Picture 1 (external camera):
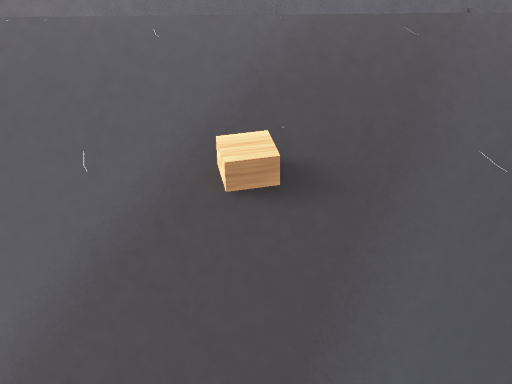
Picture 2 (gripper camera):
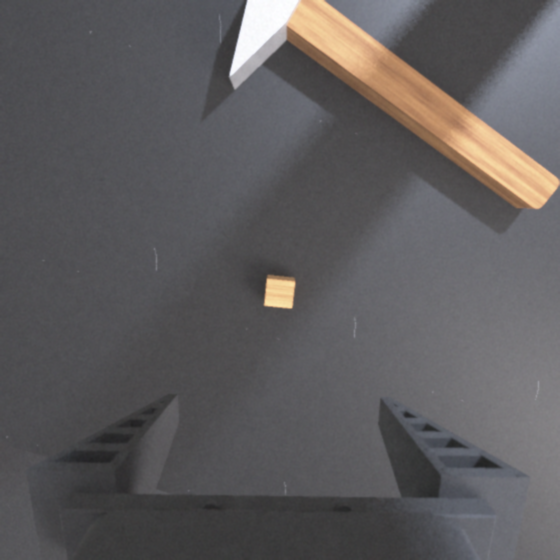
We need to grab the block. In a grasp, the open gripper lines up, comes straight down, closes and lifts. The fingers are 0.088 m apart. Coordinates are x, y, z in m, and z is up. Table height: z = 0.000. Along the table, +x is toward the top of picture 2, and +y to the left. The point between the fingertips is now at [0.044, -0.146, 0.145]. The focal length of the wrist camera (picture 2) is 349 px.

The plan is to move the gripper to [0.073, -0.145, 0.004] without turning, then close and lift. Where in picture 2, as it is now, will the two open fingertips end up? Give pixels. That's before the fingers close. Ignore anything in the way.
[224, 275] and [332, 277]

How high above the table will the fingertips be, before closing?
0.004 m

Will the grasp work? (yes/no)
yes
